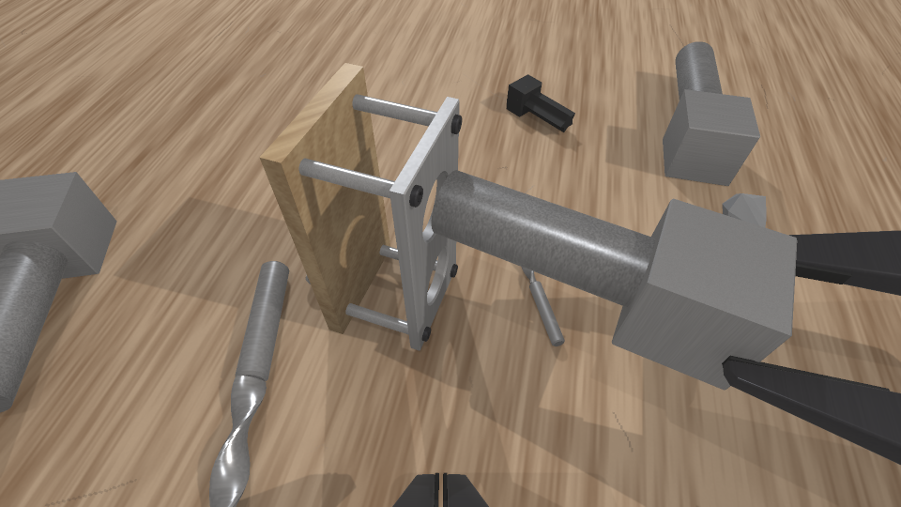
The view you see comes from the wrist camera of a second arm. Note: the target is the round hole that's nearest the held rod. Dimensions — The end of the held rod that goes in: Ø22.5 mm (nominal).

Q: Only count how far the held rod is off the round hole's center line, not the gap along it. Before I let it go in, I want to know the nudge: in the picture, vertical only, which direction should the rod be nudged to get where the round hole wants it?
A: Down

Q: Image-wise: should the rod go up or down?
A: Down

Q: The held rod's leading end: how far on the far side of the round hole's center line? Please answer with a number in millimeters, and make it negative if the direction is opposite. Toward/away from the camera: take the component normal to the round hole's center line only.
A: 2.5

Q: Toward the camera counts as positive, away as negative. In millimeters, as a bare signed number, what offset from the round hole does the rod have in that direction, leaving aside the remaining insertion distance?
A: -2.5

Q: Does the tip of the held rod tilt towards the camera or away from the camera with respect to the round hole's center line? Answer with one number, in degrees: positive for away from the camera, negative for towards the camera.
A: 4

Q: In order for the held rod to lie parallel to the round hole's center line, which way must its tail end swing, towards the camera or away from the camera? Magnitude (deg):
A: 4° away

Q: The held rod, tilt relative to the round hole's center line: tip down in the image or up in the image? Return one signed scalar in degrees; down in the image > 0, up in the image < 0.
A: -5

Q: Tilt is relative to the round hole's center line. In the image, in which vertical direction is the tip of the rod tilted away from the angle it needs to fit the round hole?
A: Up
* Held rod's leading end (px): [446, 202]
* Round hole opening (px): [436, 207]
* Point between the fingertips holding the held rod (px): [719, 303]
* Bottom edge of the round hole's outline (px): [427, 241]
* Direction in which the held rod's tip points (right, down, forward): [-0.90, -0.35, 0.26]
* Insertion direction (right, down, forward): [-0.94, -0.27, 0.20]
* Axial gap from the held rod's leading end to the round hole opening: 2.3 mm
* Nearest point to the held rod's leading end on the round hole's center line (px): [442, 209]
